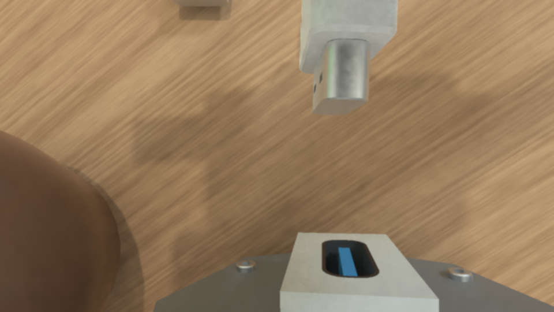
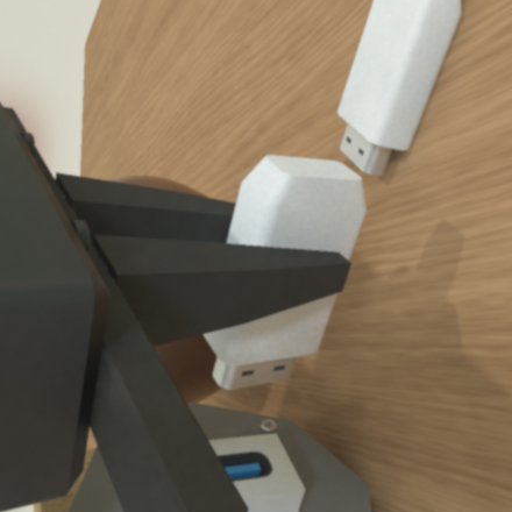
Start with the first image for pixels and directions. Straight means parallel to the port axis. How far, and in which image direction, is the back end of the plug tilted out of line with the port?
3° to the right

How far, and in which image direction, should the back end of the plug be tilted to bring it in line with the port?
3° to the left

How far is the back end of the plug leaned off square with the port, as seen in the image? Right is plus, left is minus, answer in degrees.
3°

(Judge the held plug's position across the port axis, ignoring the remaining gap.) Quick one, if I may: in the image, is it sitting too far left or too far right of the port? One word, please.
left

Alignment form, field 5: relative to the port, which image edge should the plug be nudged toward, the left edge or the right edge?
Right edge

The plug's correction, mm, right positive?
1.3 mm
